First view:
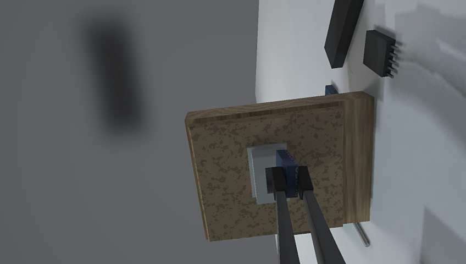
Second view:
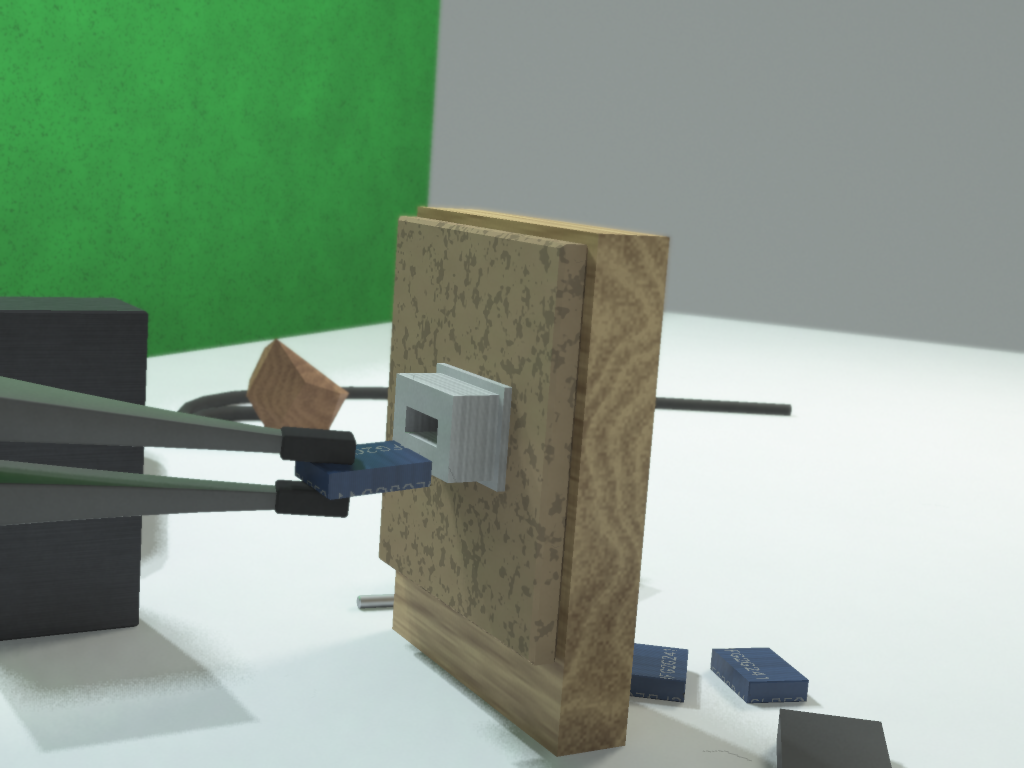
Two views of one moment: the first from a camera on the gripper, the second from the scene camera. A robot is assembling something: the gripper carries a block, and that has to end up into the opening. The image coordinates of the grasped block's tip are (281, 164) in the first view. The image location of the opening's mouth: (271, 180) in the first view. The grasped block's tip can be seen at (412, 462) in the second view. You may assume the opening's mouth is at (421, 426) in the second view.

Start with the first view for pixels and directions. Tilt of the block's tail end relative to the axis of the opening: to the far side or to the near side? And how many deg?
5 degrees to the near side
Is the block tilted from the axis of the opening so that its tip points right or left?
Left
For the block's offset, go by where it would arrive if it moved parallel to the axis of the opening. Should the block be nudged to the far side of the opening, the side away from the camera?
Yes
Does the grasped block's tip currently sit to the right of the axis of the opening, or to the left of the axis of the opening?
Right
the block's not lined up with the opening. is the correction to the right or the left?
to the left
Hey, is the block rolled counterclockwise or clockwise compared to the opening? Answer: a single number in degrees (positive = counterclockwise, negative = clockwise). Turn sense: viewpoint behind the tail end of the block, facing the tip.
-5
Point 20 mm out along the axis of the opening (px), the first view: (277, 199)
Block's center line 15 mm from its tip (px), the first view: (287, 174)
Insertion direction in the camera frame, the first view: [-0.02, -0.34, 0.94]
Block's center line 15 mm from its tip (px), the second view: (349, 470)
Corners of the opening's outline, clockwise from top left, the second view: (406, 405), (438, 419), (436, 447), (404, 432)
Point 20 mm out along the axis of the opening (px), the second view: (336, 428)
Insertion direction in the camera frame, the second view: [0.87, -0.01, 0.49]
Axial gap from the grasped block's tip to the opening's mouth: 7.9 mm
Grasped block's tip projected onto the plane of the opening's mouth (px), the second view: (446, 461)
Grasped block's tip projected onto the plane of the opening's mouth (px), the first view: (278, 157)
